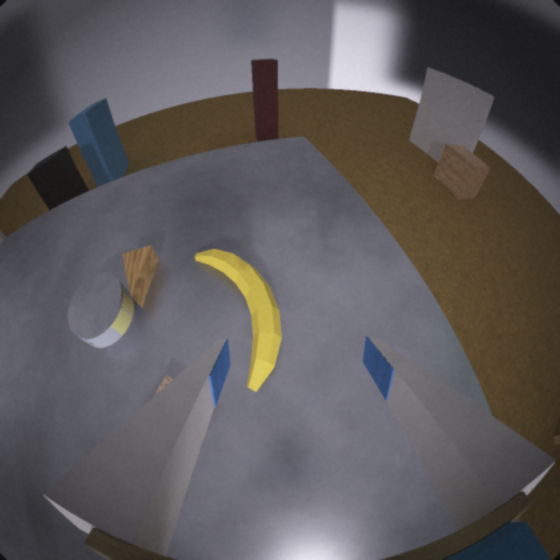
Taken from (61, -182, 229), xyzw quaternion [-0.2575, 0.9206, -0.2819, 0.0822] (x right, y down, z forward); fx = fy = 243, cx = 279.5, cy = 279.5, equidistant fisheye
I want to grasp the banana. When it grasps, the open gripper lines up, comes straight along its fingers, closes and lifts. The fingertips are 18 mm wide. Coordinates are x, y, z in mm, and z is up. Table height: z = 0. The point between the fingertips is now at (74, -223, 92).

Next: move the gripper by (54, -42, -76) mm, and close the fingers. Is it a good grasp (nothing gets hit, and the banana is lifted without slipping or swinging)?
Yes.

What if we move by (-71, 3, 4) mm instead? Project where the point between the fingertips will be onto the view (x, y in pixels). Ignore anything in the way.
(403, 408)

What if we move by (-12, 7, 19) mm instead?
(314, 364)

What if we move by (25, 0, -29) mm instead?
(264, 347)

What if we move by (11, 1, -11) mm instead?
(280, 350)

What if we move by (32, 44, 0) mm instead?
(210, 385)

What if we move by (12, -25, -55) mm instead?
(296, 340)

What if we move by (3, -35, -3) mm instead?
(319, 307)

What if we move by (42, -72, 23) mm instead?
(297, 223)
